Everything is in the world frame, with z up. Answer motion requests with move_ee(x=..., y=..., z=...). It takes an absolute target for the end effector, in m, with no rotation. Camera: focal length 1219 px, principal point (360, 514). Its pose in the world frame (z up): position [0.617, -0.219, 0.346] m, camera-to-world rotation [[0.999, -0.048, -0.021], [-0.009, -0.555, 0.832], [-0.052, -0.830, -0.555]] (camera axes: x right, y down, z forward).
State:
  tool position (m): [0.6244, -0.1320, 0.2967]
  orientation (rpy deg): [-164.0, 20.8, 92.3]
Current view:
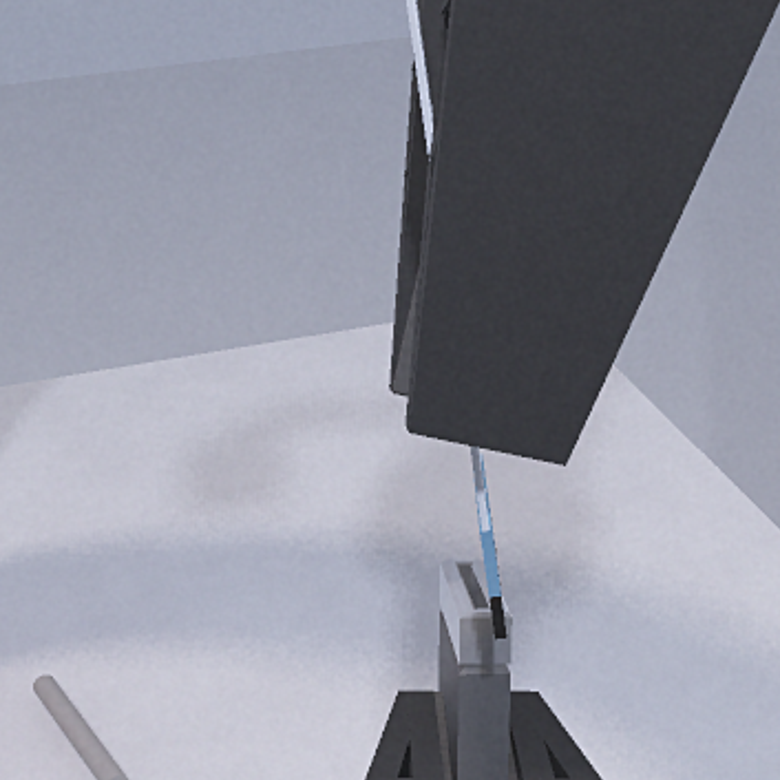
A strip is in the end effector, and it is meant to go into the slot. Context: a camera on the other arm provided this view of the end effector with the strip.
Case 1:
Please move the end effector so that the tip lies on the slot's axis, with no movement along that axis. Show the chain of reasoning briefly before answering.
Now at [0.6244, -0.1320, 0.2967]
Move by [-0.0006, 0.0149, -0.0057]
x: 0.6244 - 0.0006 = 0.6238
y: -0.1320 + 0.0149 = -0.1171
z: 0.2967 - 0.0057 = 0.2910
Answer: move_ee(x=0.6238, y=-0.1171, z=0.2910)
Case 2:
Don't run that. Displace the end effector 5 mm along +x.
move_ee(x=0.6294, y=-0.1320, z=0.2967)
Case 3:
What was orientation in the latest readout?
[-164.0, 20.8, 92.3]
